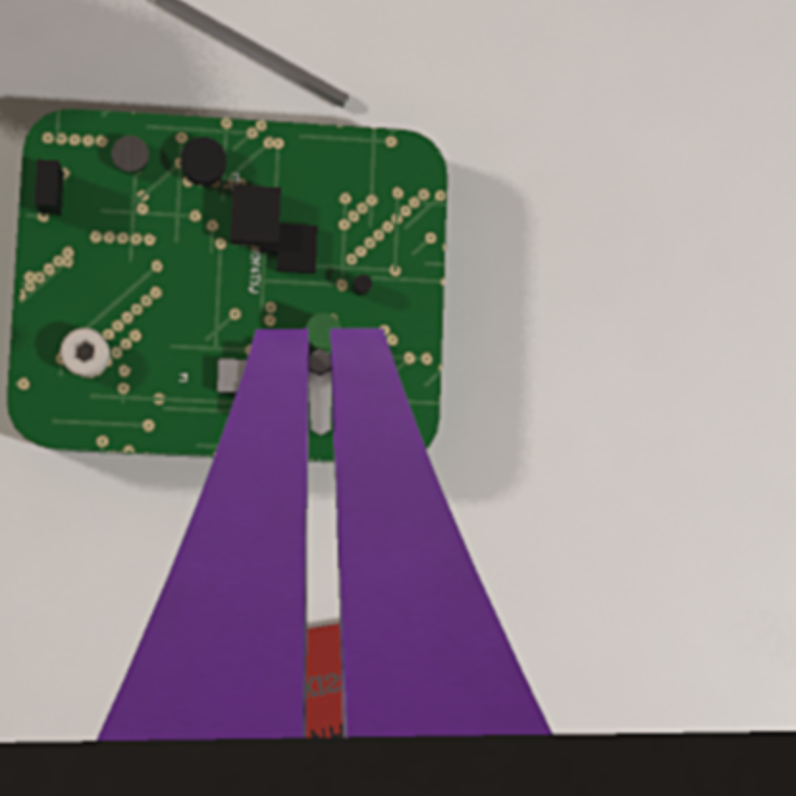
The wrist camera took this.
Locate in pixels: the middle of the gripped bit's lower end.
(320, 424)
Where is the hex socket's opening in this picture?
(84, 351)
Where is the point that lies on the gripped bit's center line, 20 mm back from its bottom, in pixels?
(320, 396)
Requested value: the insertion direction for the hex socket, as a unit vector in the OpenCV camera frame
[-0.08, 0.09, 0.99]
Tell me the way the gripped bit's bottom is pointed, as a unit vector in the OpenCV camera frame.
[0.00, 0.21, 0.98]
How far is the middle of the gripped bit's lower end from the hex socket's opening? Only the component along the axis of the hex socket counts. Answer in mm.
Can't tell exactly from nearly end-on: roughly 34 to 59 mm. A look from the side would settle it.
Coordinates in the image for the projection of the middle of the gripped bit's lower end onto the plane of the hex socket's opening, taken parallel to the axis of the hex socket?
(304, 438)
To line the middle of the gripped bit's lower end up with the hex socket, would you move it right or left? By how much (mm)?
Left, 37 mm
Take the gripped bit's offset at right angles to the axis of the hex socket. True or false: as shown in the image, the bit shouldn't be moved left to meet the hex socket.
False
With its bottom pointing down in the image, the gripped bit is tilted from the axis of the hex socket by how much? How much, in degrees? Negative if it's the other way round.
+6
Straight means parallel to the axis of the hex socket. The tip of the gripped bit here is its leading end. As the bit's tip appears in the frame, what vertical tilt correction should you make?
Tip tilted up
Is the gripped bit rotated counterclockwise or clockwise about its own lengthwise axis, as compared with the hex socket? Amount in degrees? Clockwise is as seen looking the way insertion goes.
Counterclockwise, 3 deg
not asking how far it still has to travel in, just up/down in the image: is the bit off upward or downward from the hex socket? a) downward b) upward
a
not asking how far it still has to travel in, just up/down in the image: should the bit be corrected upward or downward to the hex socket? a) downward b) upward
b
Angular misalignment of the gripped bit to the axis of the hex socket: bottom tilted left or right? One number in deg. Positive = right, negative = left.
+4
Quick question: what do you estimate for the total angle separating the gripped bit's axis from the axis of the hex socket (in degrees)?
8 deg
